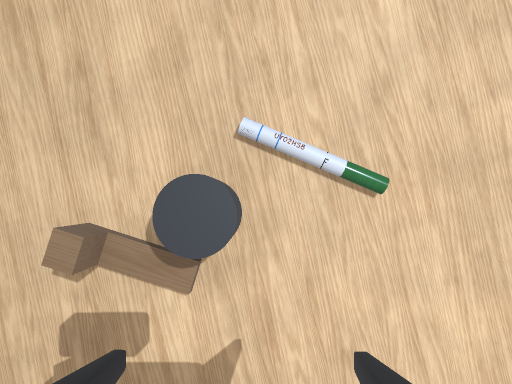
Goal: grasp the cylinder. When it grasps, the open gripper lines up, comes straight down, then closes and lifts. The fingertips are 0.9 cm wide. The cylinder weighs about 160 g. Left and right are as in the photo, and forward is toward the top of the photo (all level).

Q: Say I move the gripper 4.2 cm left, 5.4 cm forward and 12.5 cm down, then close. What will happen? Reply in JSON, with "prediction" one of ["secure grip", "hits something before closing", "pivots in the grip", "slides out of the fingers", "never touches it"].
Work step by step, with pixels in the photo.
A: Open fingertips: (141, 216) and (258, 216)
Their height above the table: 3.0 cm
Way in: clear.
The fingers overlap it by 2.7 cm from their tips.
Width at the pads: 6.3 cm
Once gripped, the pads press on it head-on.
Weight: about 160 g
Center of mass: (201, 214), 0.2 cm horizontally from the middle of where it's gripped
The pads can hold that.
Answer: {"prediction": "secure grip"}

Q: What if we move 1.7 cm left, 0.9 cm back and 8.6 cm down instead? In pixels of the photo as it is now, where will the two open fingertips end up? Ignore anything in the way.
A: (154, 309) and (293, 309)
